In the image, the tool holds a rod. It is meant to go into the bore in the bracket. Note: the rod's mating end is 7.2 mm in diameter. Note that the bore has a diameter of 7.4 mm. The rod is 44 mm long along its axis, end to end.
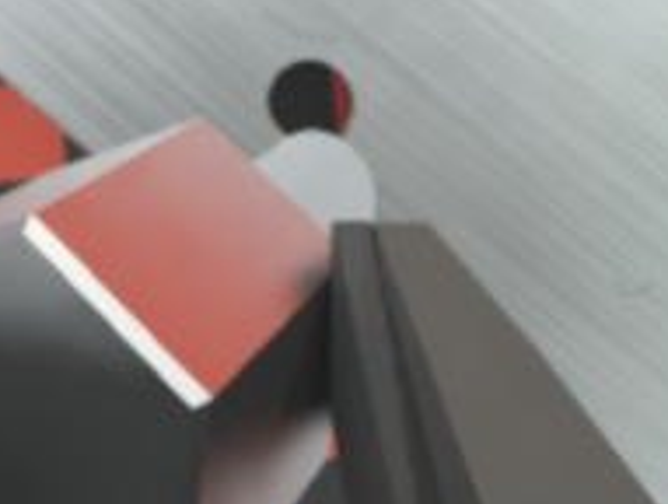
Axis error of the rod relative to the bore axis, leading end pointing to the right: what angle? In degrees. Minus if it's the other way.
18
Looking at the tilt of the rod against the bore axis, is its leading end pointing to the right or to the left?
Right
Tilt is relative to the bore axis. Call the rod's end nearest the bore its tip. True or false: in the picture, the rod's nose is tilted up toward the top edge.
True
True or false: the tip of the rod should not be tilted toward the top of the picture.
True
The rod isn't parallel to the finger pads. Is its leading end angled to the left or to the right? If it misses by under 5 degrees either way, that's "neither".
Right
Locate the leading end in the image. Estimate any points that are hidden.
[322, 187]
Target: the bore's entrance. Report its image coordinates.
[310, 104]
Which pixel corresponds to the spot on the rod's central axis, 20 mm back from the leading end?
[212, 281]
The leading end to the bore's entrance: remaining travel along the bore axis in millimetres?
Can't tell exactly from nearly end-on: about 29 to 45 mm. A side view would settle it.
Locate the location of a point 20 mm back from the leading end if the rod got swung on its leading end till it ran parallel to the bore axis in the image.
[334, 268]
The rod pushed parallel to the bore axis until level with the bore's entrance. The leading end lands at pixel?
[310, 104]
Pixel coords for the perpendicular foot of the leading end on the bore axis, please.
[322, 188]
